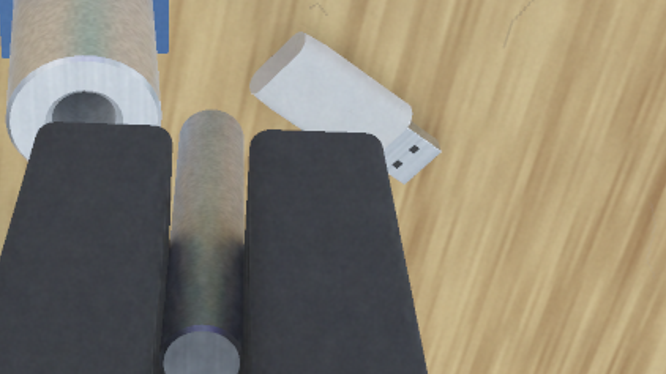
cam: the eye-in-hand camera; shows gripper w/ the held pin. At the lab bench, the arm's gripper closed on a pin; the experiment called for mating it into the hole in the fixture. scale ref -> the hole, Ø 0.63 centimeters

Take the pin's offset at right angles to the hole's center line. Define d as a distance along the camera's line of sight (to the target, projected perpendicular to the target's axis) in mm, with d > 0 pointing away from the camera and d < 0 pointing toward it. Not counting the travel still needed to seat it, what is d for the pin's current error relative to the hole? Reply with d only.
-3
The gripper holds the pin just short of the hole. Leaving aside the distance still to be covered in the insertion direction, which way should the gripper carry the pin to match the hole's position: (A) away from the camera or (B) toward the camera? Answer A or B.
A
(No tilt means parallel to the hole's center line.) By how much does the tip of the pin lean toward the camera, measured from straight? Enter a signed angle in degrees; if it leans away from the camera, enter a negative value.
-11°
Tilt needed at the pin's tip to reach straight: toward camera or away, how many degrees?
Toward, 11°
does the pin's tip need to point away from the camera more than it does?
no
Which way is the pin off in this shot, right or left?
It's off to the right.
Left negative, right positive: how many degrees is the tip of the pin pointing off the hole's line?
5°
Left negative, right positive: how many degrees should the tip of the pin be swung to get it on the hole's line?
-5°
